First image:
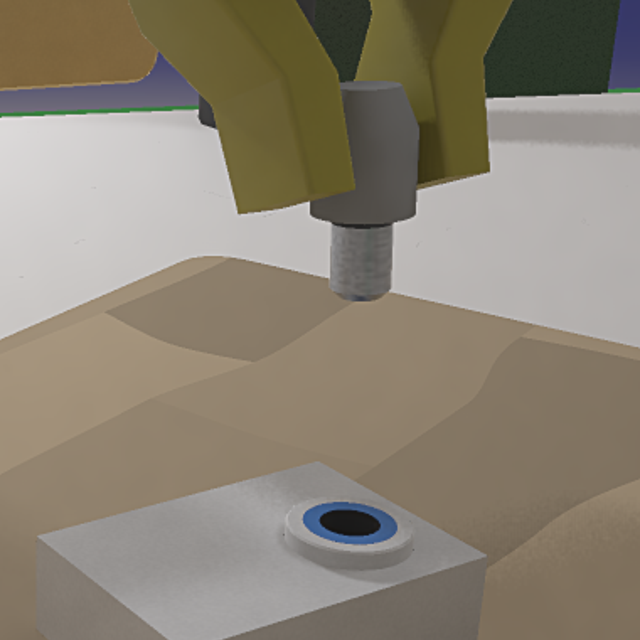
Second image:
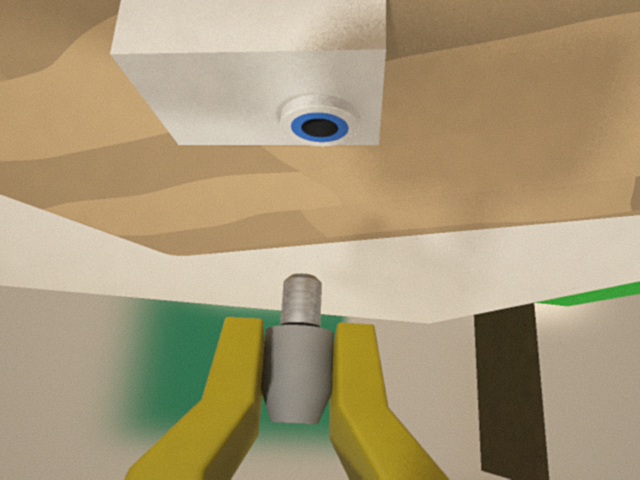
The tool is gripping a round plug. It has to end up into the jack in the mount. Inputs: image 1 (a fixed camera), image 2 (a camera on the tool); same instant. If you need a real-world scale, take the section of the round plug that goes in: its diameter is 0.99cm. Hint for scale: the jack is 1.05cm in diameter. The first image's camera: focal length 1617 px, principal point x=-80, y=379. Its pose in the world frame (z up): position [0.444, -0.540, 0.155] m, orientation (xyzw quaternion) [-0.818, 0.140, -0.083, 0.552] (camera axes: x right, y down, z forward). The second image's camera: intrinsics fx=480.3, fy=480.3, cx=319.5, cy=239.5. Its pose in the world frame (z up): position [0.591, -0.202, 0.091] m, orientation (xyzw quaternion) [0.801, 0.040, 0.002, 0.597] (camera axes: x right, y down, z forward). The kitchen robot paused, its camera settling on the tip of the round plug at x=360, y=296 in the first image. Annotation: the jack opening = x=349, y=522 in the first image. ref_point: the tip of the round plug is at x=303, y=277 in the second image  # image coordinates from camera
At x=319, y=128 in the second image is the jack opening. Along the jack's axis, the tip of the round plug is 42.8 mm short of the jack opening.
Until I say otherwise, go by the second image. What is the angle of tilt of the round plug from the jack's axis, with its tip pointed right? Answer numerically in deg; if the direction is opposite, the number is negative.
0
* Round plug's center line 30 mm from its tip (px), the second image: x=295, y=401
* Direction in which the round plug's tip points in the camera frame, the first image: [0.05, 0.95, 0.30]
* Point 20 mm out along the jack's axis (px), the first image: x=359, y=419

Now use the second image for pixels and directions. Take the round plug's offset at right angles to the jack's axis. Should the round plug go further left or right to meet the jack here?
right

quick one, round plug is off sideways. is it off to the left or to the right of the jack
to the left
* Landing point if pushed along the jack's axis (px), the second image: x=311, y=128
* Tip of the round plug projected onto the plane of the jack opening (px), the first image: x=339, y=526

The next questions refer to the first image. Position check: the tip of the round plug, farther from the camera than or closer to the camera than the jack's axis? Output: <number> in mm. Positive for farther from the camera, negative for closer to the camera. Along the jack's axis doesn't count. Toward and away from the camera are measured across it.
-1.7

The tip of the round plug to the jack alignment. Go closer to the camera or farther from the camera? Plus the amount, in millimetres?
Farther, 1.7 mm
